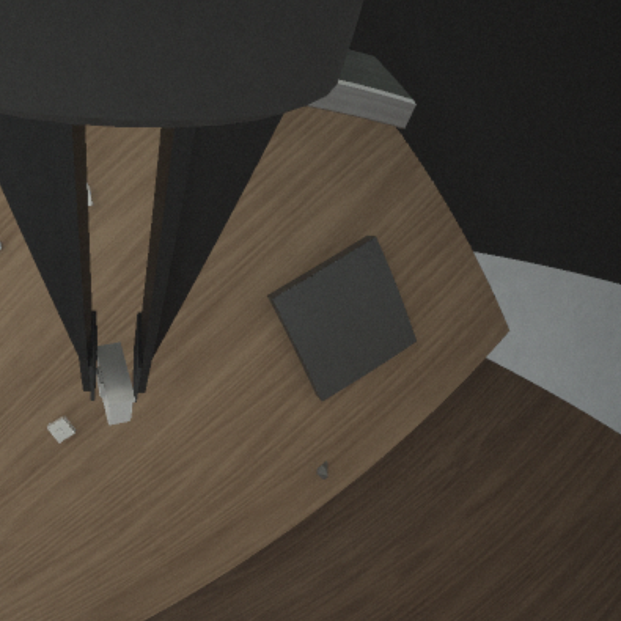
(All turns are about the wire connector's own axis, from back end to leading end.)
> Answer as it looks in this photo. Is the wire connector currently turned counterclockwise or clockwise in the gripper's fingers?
counterclockwise

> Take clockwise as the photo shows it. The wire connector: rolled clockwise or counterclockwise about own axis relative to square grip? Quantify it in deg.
counterclockwise, 14°
